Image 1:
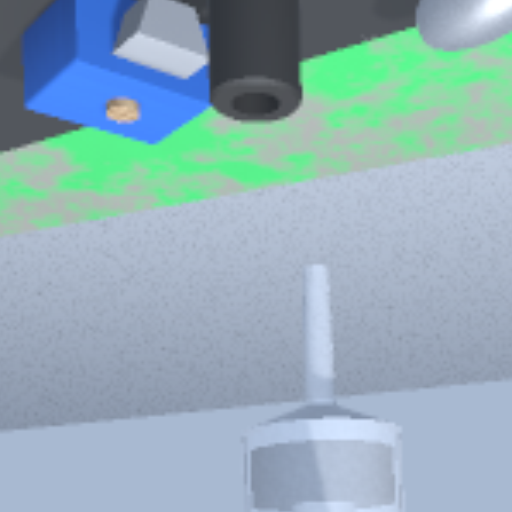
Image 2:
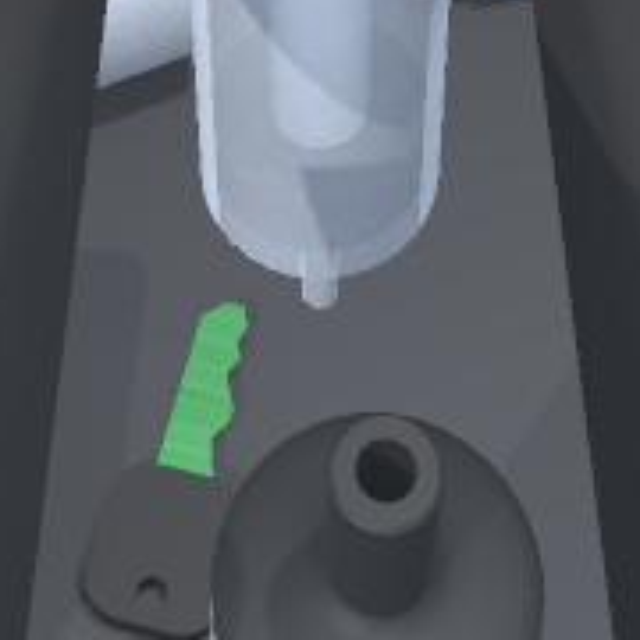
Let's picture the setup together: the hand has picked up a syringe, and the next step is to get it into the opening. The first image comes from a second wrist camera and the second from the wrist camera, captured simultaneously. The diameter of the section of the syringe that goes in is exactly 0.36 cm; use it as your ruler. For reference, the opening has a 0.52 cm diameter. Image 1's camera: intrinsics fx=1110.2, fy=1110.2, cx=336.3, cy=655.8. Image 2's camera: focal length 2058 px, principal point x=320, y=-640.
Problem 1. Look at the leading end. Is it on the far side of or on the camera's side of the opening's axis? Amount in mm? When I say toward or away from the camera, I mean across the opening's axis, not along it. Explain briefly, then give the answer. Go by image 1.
Image 1: leading end at x=315, y=269, opening at x=255, y=103
Image 2: leading end at x=320, y=291, opening at x=386, y=470
Let g be the gap along the axis, d the offset away from image 1's camera, and s the offset to the right in image 1
s ≈ 6.1 mm
In image 1 it looks 16.7 mm out along the axis: 0.91 g + 0.42 d - 0.01 s = 16.7
In image 2 it looks 12.3 mm out along the axis: 0.42 g + 0.91 d - 0.05 s = 12.3
Solving: g = 15.3 mm, d = 6.8 mm
Answer: 6.8 mm to the far side
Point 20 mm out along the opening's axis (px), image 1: x=260, y=293
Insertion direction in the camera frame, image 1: [-0.02, -1.00, -0.03]
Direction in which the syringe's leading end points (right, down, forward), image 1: [-0.04, -1.00, -0.03]
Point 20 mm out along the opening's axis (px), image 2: x=395, y=349
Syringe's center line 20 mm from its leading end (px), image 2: x=320, y=153
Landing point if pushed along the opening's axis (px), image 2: x=317, y=383
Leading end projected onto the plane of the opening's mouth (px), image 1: x=312, y=132
